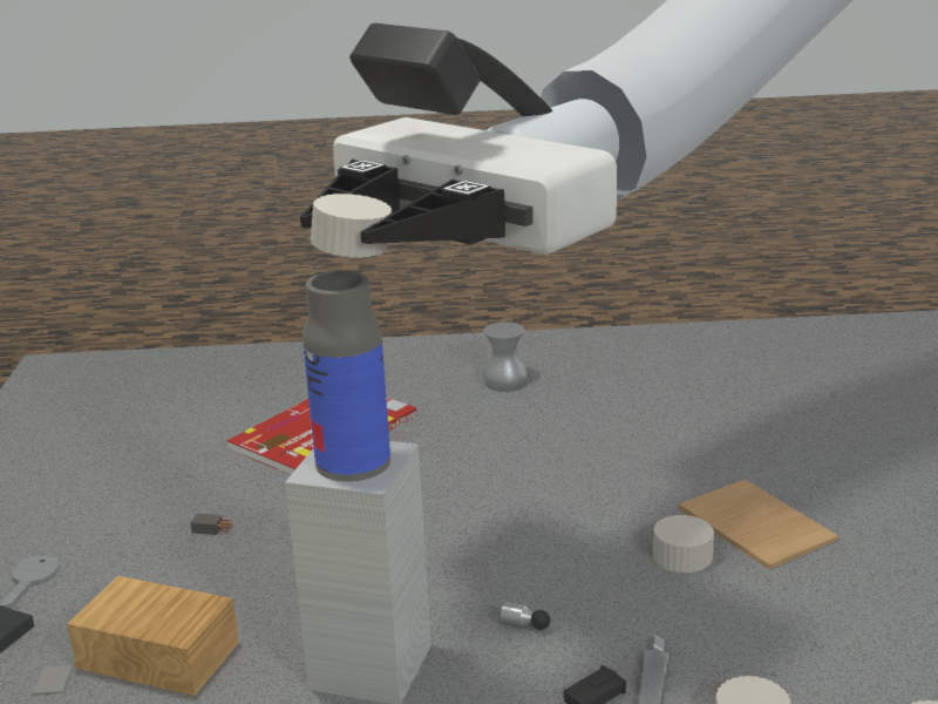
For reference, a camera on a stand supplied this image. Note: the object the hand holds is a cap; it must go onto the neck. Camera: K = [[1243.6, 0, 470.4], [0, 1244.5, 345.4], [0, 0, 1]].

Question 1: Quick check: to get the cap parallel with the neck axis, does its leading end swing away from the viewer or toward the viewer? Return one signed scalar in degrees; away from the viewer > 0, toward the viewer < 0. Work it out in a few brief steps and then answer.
If it were straight, the cap would be seen about 71° from end-on
It's seen about 70° from end-on
Its top leans 71 - 70 = 1° toward the viewer, so its leading end points away from the viewer
Final answer: -1
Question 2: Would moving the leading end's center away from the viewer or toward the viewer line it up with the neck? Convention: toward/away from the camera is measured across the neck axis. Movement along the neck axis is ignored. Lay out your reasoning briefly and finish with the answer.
Leading end at (349, 243), neck at (337, 281)
Gap along the axis ≈ 16.9 mm
Pushed straight on, it lands at (352, 277)
Its miss has a component of 2.5 px away from the viewer
Scale that way ≈ 0.75 px/mm
Offset = 2.5 / 0.75 = 3.3 mm
Final answer: toward
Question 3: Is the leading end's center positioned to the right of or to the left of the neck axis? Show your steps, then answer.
Leading end at (349, 243), neck at (337, 281)
Gap along the axis ≈ 16.9 mm
Pushed straight on, it lands at (352, 277)
Its miss has a component of 15.5 px to the right
Scale that way ≈ 2.14 px/mm
Offset = 15.5 / 2.14 = 7.2 mm
Final answer: right
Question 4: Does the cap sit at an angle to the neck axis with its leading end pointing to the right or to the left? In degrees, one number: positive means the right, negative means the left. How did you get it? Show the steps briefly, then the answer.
Leading end at (349, 243)
10 mm back along its center line: (351, 223)
If it were straight, that would be at (347, 223)
The difference has a component of 3.4 px to the right
At about 2.17 px/mm, that's 3.4 / 2.17 = 1.6 mm
Its top leans asin(1.6 / 10) = 9° that way, so its leading end points to the left
Final answer: -9
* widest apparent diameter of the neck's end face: 61 px
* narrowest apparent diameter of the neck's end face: 21 px
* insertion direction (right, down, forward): [0.04, 0.91, 0.40]
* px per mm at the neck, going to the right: 2.1
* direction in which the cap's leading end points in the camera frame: [-0.12, 0.91, 0.41]
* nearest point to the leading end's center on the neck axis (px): (334, 247)
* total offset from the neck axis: 8.0 mm
